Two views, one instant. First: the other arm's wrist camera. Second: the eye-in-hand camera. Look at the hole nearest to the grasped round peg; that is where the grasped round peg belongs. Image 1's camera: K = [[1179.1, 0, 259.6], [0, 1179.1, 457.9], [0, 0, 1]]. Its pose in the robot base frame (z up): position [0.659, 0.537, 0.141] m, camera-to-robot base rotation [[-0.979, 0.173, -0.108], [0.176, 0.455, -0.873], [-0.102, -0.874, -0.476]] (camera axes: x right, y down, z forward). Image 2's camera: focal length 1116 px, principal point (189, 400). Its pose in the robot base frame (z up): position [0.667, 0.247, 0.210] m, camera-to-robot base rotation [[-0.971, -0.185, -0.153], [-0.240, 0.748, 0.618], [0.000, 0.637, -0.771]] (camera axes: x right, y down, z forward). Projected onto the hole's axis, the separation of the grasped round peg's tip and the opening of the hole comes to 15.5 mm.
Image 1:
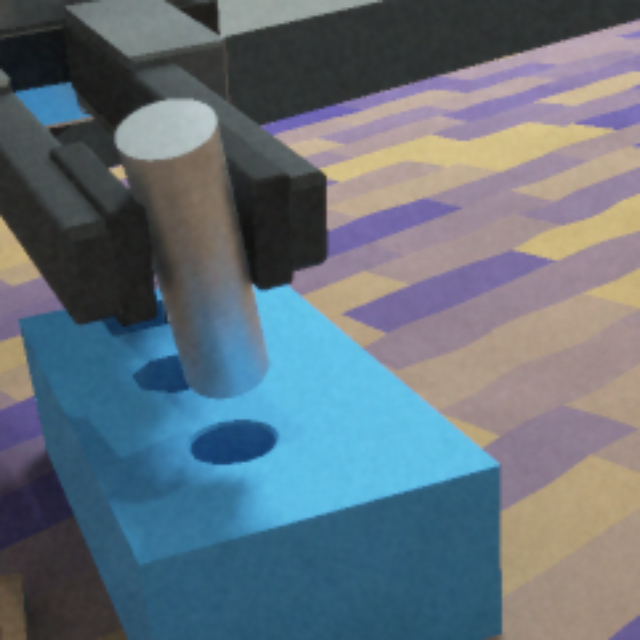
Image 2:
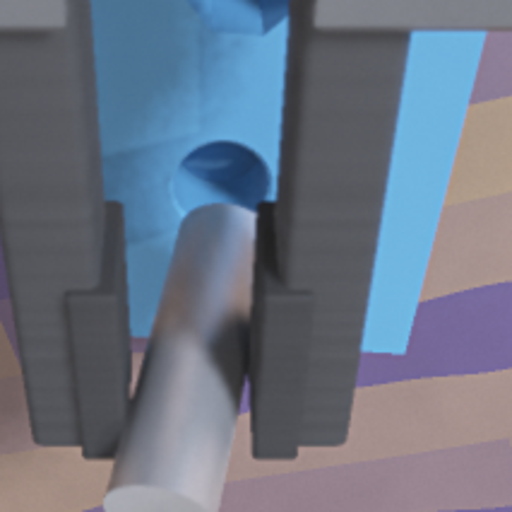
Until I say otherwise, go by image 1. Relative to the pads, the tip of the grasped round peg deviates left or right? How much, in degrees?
right, 11.5°
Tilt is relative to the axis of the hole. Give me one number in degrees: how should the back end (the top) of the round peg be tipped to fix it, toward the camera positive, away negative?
-19.8°
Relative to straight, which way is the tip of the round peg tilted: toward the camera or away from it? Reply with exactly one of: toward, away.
away
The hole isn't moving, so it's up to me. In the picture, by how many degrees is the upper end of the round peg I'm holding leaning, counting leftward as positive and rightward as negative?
5.2°
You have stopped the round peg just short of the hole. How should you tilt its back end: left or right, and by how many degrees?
Right, 5.2°
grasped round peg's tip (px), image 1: (226, 368)
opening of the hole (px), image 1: (232, 441)
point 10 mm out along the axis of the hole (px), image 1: (226, 394)
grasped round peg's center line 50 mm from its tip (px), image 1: (168, 138)
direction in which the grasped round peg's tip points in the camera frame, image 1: [0.16, 0.65, 0.74]
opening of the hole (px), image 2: (221, 187)
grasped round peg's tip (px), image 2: (226, 237)
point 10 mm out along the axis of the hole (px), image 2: (222, 217)
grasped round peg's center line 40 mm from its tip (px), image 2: (176, 444)
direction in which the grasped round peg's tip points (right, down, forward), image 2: [0.20, -0.82, 0.54]
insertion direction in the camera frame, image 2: [0.00, -0.64, 0.77]
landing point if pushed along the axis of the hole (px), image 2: (224, 190)
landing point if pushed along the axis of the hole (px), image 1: (236, 441)
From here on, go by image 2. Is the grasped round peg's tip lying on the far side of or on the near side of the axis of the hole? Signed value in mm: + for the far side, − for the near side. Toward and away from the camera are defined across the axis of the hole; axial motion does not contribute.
1
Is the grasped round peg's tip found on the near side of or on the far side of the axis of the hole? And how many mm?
far side, 1 mm
